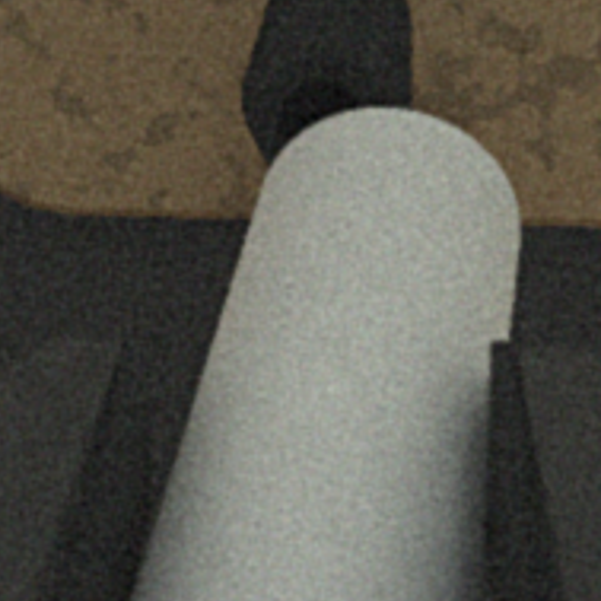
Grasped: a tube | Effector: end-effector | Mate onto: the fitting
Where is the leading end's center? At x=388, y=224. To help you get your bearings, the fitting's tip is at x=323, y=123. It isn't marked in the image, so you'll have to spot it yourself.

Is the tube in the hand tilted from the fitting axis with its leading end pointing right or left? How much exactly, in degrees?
5° right

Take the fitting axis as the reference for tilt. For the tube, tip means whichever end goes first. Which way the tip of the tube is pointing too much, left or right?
It points too much to the right.

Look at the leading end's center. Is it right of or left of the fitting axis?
right

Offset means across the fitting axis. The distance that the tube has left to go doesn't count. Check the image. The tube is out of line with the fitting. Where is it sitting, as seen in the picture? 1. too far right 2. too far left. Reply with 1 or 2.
1

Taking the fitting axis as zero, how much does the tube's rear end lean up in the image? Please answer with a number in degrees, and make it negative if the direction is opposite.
-13

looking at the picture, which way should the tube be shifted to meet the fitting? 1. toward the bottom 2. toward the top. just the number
2
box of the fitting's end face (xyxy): [253, 55, 392, 190]
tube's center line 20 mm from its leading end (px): x=343, y=433
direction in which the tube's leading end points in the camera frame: [0.11, -0.45, 0.89]
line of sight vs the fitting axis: 13°
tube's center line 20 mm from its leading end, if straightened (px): x=384, y=342
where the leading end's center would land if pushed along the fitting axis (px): x=390, y=172
